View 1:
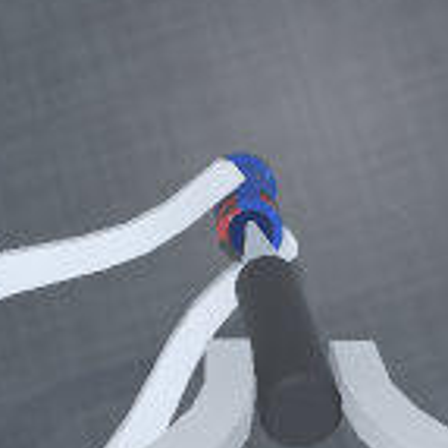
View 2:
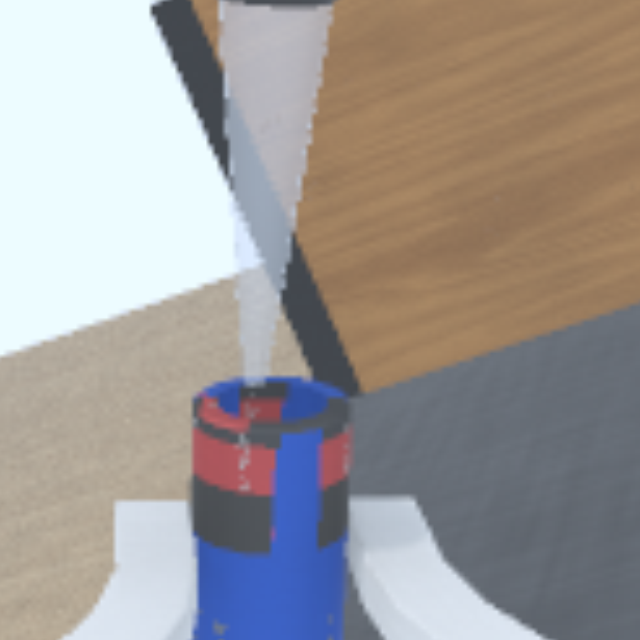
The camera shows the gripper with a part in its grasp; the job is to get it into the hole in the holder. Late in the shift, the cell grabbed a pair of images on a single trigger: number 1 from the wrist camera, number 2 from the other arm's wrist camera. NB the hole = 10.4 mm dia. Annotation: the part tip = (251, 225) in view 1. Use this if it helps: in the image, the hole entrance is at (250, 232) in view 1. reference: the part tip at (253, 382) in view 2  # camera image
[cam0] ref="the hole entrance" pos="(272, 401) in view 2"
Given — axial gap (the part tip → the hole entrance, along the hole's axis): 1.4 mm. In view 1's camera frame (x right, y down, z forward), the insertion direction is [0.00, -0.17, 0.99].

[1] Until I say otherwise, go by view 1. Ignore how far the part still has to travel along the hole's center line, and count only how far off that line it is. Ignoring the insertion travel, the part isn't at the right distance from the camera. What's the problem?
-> It's too close to the camera.

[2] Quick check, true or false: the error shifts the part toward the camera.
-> True

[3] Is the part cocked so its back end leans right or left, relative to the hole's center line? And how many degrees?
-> right, 1 deg

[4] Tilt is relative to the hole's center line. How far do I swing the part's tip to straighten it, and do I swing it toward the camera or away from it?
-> 2°, away from the camera

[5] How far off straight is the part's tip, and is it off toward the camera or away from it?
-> 2°, toward the camera

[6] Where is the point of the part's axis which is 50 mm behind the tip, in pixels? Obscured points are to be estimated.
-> (275, 313)

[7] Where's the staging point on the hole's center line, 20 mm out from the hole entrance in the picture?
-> (256, 260)

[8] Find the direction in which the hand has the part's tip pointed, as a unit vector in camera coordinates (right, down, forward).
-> [-0.02, -0.20, 0.98]

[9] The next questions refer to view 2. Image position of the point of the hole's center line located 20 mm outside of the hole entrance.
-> (275, 189)

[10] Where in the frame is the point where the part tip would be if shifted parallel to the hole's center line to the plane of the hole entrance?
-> (253, 396)

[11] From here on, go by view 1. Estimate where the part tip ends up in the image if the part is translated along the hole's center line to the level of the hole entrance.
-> (250, 223)
